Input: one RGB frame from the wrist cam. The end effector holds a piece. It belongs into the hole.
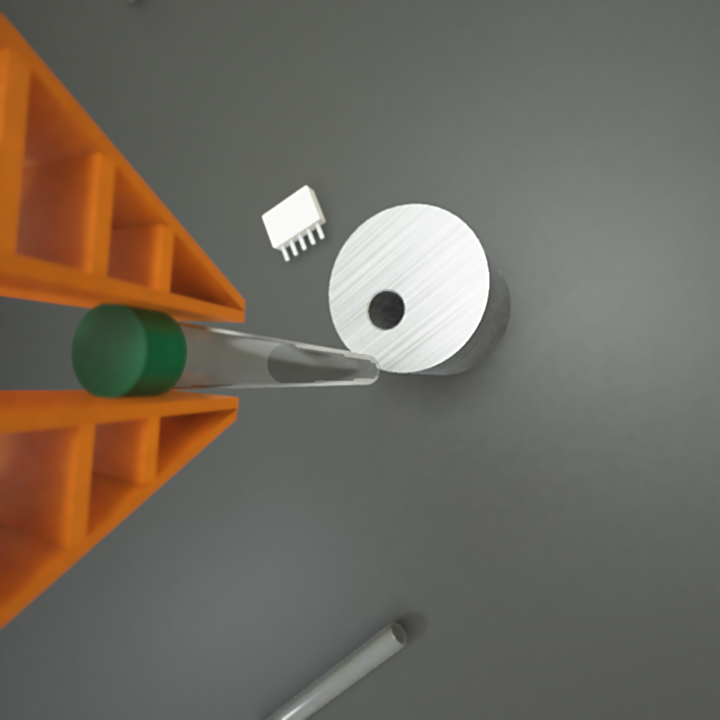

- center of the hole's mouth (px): [385, 309]
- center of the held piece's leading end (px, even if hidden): [366, 369]
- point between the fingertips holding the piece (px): [208, 357]
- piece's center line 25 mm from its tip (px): [335, 367]
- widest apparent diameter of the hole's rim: 39 px
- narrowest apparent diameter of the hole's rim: 35 px
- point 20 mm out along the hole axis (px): [358, 299]
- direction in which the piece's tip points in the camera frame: [0.32, 0.04, 0.94]
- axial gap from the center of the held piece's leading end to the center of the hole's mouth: 8.9 mm
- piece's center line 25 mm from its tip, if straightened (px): [325, 366]
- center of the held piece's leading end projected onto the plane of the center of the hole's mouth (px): [378, 370]
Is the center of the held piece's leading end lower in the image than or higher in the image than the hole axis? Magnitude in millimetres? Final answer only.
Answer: 19.4 mm lower
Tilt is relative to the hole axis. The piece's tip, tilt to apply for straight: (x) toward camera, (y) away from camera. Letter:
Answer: x
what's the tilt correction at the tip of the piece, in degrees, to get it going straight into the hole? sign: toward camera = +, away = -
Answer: +6°
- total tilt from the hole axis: 7 degrees
